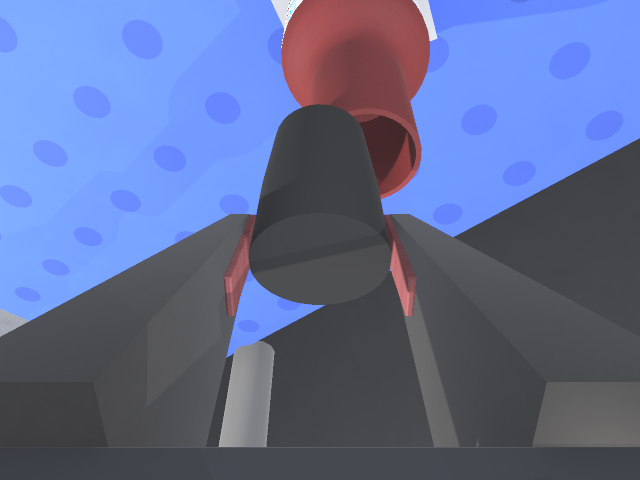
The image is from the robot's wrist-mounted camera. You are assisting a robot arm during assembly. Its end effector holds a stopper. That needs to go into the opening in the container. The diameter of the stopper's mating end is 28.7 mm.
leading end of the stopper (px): (319, 143)
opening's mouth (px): (364, 159)
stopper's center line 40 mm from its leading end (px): (319, 253)
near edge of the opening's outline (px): (364, 114)
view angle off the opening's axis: 36°
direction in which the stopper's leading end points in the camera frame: [0.00, -0.74, 0.68]
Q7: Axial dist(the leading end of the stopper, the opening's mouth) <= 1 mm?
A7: yes
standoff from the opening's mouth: 0.5 mm
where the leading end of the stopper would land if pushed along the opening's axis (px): (320, 142)
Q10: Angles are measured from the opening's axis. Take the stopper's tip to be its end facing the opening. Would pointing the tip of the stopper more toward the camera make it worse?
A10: Yes
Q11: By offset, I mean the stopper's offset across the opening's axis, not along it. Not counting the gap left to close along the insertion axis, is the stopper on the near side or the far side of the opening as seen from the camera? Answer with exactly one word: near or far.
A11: near
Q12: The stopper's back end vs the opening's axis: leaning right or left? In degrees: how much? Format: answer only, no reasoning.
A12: 0°
